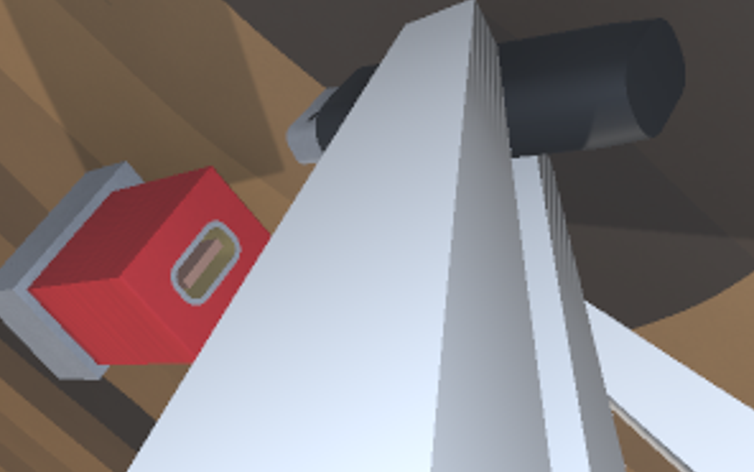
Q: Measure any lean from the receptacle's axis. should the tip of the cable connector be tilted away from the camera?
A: yes
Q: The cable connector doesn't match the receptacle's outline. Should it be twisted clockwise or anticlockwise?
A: anticlockwise
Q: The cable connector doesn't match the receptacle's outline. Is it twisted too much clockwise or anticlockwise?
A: clockwise
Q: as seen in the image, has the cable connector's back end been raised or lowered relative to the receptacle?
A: it's been lowered.
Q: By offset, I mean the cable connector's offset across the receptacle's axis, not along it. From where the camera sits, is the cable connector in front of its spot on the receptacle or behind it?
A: in front
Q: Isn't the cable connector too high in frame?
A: Yes
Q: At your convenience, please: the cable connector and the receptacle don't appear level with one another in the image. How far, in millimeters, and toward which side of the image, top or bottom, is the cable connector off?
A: Toward the top, 15.3 mm
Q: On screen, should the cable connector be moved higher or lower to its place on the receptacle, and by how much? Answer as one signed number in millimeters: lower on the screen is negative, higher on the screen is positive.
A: -15.3 mm
